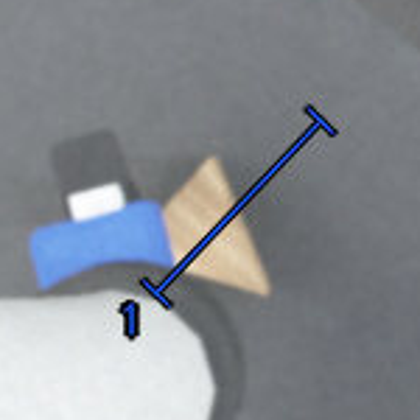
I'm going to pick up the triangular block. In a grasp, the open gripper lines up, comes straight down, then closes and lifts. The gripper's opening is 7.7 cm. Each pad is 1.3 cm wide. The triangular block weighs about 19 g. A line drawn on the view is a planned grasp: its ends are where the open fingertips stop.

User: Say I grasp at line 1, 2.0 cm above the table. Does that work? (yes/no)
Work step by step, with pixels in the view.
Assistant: Open fingertips: (156, 293) and (320, 121)
Way in: clear.
The fingers overlap it by 1.8 cm from their tips.
Width at the pads: 2.8 cm
Once gripped, the pads press on it about 25° from head-on.
Weight: about 19 g
Center of mass: (204, 233), 0.2 cm horizontally from the middle of where it's gripped
The pads can hold that.
Answer: yes
